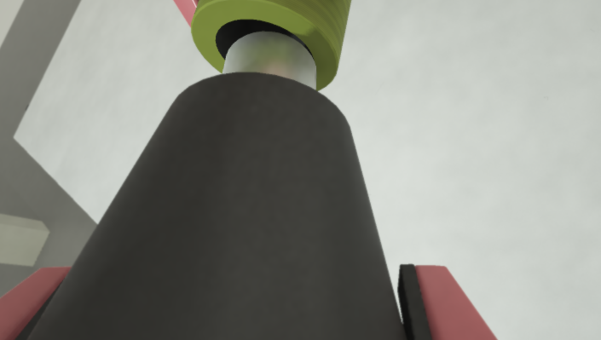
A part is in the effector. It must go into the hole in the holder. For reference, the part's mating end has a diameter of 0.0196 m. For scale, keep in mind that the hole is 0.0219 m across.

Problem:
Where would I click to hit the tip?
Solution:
[271, 67]

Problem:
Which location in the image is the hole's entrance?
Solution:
[265, 55]

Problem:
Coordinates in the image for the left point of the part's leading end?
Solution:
[228, 56]

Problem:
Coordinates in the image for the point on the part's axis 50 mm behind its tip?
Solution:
[244, 288]

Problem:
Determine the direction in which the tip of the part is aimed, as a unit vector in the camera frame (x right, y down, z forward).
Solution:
[-0.01, -0.83, 0.55]

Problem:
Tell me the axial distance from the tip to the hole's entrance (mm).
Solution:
3 mm

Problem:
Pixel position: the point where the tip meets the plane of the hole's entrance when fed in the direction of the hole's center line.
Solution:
[274, 57]

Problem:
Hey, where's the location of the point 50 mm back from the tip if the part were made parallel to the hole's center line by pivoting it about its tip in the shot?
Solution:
[210, 299]

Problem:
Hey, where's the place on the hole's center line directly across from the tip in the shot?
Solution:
[262, 65]

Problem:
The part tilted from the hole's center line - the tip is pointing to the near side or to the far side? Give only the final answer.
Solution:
far side

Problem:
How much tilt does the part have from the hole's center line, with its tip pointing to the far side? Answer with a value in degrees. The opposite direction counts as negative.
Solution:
16

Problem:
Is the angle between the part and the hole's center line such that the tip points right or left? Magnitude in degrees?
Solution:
left, 5 degrees

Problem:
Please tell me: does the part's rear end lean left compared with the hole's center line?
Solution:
no
